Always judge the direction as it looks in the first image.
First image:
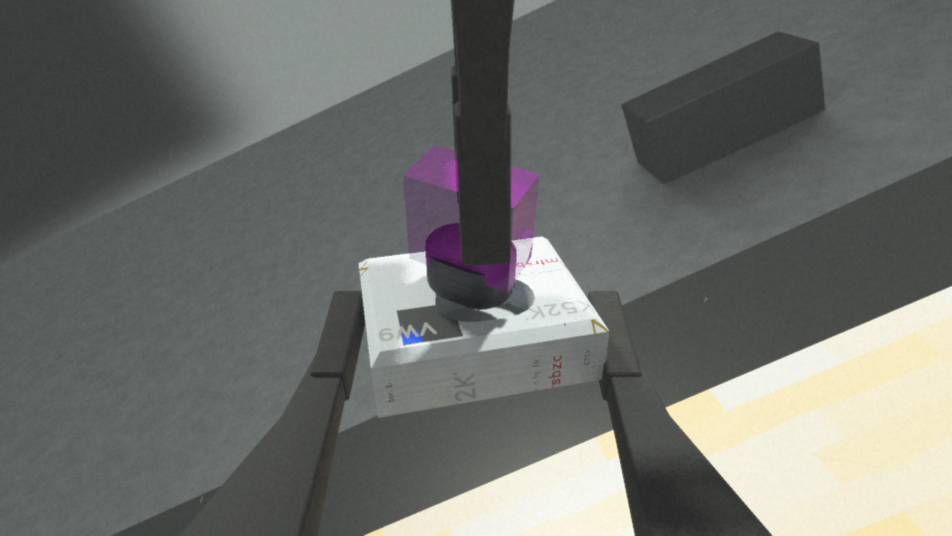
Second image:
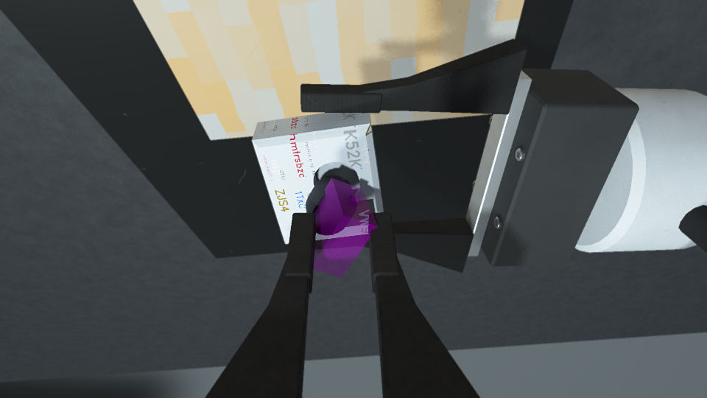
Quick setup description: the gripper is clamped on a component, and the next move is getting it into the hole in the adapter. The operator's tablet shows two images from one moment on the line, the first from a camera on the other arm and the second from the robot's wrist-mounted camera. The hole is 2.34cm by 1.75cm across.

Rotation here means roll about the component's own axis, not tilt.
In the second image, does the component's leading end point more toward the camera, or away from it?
Away

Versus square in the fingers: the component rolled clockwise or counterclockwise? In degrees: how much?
29° clockwise
